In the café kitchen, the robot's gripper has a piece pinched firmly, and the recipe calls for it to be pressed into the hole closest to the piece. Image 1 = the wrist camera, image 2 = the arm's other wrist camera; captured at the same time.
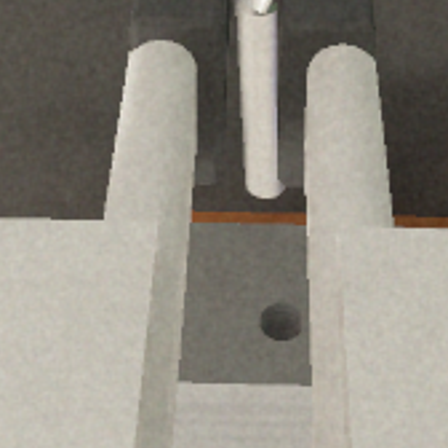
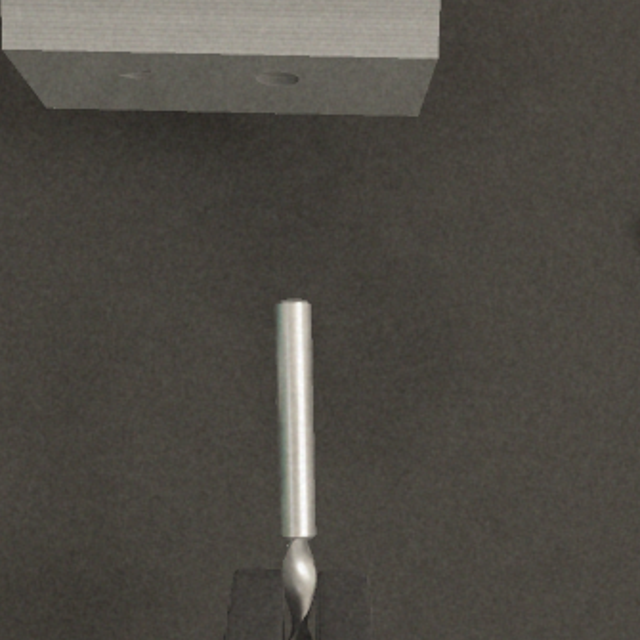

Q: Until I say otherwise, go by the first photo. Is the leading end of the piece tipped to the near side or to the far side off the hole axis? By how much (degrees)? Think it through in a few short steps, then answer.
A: If it were straight, the piece would be seen about 38° from end-on
It's seen about 37° from end-on
Its tail end leans 38 - 37 = 1° to the near side, so its leading end points to the far side
So: 1° to the far side
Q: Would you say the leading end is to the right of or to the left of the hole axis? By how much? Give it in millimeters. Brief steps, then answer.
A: Leading end at [266, 183], hole at [281, 321]
Gap along the axis ≈ 24.6 mm
Pushed straight in, it lands at [261, 321]
Its miss has a component of 19.9 px left
Scale that way ≈ 8.85 px/mm
Offset = 19.9 / 8.85 = 2.2 mm
So: 2.2 mm left
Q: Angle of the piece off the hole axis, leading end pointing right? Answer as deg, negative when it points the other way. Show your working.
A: Leading end at [266, 183]
20 mm back along its center line: [261, 52]
If it were straight, that would be at [271, 49]
The difference has a component of 9.4 px left
At about 10.57 px/mm, that's 9.4 / 10.57 = 0.9 mm
Its tail end leans asin(0.9 / 20) = 3° that way, so its leading end points right
So: 3
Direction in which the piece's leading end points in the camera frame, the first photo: [0.03, 0.75, 0.66]
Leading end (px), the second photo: [292, 301]
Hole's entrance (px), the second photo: [277, 79]
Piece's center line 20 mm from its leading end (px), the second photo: [296, 473]
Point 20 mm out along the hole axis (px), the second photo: [274, 260]
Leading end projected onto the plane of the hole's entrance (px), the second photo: [297, 79]
